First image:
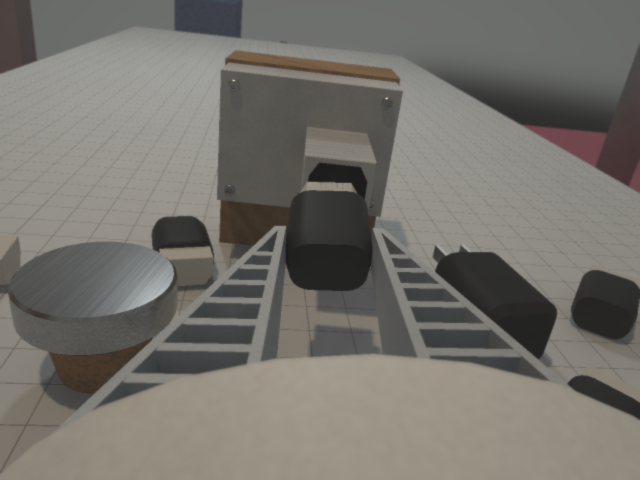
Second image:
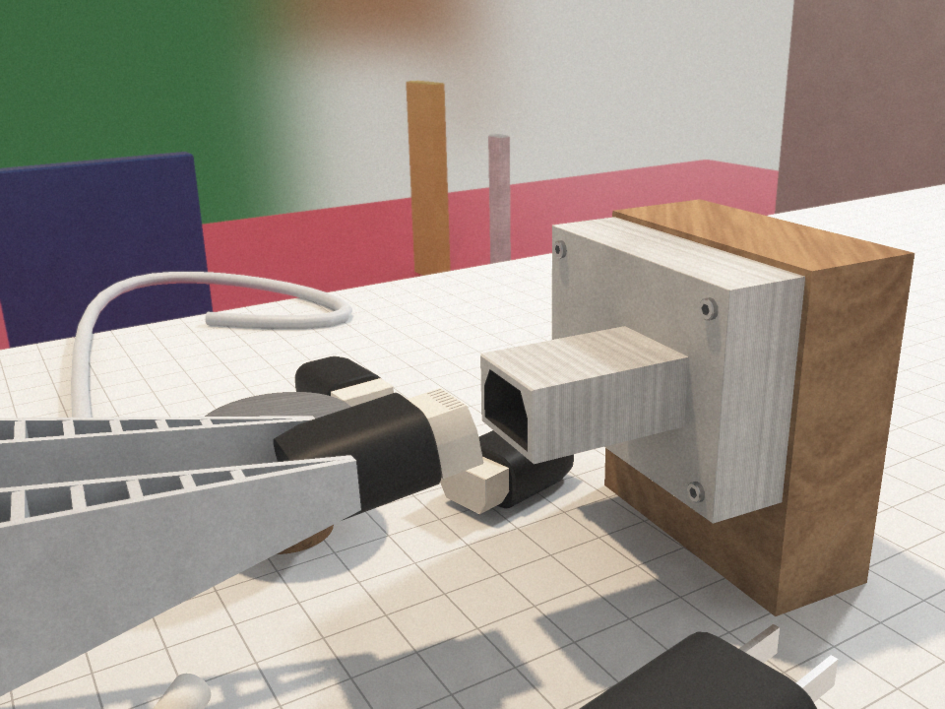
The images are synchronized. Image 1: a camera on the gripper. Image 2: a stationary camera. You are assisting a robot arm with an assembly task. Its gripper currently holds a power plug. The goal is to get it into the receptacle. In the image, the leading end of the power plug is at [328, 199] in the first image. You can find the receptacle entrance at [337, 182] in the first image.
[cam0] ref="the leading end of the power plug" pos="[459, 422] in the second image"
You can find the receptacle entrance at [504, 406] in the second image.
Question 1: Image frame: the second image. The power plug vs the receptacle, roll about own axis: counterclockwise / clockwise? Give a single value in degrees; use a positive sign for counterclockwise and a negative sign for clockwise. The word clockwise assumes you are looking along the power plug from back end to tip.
5
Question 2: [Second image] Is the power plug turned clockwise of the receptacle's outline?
No.
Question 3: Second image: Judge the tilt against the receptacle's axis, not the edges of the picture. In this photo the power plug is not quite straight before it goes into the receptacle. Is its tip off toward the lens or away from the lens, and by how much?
Toward the lens, 3°
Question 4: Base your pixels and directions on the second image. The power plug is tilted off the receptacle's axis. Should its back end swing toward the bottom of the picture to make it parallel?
no
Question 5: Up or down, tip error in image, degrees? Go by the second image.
Up 7°
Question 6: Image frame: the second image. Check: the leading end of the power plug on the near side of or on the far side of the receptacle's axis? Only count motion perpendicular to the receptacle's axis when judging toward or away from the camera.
far side
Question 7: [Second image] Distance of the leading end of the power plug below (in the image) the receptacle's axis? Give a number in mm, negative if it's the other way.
1.2
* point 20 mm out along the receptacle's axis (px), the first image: [339, 204]
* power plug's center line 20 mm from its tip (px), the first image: [328, 231]
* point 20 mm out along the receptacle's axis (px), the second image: [421, 425]
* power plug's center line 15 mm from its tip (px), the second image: [396, 444]
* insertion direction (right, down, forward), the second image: [0.90, -0.17, 0.40]
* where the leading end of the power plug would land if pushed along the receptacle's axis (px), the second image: [498, 413]
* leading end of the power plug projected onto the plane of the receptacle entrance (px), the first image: [328, 189]
